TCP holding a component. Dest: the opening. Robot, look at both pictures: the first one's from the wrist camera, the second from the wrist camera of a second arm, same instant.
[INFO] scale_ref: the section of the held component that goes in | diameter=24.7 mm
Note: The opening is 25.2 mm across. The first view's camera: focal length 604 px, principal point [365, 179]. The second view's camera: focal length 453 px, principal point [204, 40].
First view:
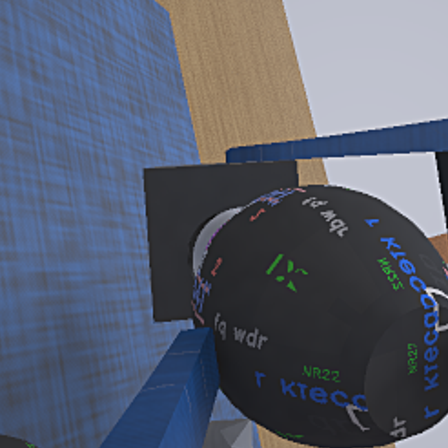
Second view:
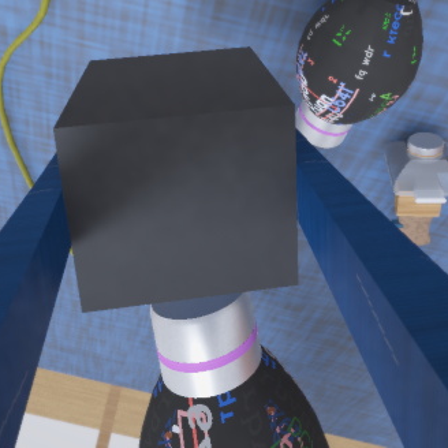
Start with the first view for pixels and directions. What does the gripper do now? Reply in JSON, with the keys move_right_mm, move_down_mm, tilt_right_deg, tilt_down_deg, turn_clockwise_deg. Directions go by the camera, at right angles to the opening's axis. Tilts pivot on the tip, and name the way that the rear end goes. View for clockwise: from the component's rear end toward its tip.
{"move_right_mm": -1.1, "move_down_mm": 2.8, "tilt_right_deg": -19, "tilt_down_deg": -5, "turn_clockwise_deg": 0}
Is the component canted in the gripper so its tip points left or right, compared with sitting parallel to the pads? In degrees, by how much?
left, 28°
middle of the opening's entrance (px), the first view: [232, 254]
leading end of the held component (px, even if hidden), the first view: [238, 253]
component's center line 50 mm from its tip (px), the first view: [331, 313]
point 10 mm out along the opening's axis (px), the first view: [233, 260]
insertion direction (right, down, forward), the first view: [-0.23, -0.04, 0.97]
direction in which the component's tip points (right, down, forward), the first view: [-0.53, -0.13, 0.84]
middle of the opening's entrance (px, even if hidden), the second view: [204, 231]
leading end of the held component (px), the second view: [198, 292]
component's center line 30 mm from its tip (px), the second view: [223, 418]
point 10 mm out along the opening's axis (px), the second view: [207, 266]
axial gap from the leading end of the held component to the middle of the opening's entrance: 16 mm
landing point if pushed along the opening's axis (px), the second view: [194, 236]
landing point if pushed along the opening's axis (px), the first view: [236, 245]
